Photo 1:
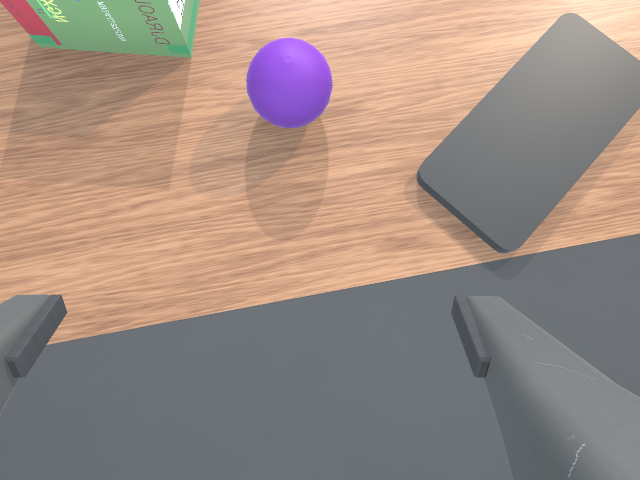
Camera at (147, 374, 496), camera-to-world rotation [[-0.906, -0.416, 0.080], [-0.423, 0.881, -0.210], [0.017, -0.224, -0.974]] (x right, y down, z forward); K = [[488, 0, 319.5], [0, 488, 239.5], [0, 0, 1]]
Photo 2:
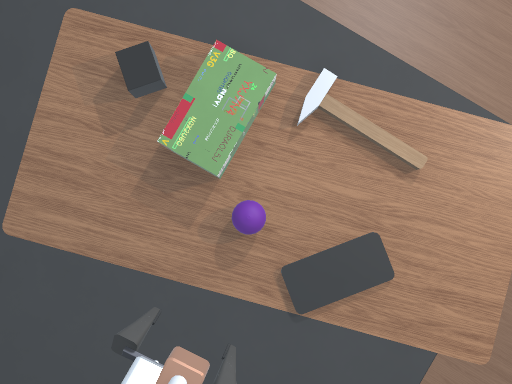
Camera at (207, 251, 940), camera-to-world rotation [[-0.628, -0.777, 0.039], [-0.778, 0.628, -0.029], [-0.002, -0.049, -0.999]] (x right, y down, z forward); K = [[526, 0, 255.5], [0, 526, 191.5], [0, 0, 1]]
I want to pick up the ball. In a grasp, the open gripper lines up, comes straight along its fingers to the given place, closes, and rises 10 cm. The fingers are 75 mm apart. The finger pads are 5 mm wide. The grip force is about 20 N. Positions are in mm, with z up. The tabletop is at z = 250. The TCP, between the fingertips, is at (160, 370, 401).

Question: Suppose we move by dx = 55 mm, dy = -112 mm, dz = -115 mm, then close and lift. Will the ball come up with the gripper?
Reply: No

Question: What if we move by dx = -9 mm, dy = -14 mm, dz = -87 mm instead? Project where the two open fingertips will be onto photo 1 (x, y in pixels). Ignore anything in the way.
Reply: (222, 301) and (423, 301)

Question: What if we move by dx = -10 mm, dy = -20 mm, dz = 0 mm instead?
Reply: (162, 232) and (534, 234)

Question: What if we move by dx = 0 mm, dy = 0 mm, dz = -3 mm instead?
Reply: (73, 303) and (447, 304)

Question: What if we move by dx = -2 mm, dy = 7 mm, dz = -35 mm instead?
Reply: (125, 342) and (413, 343)
